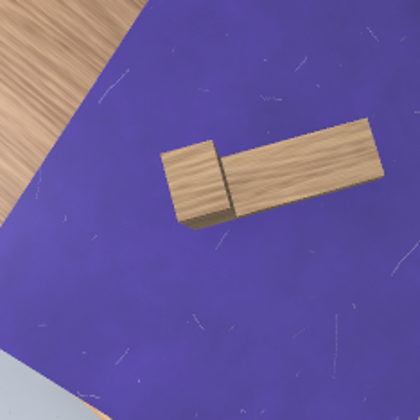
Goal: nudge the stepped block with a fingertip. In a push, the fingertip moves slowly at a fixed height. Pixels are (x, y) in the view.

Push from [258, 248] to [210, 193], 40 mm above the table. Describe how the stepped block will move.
It slides, and turns clockwise by about 25° (seen from above).
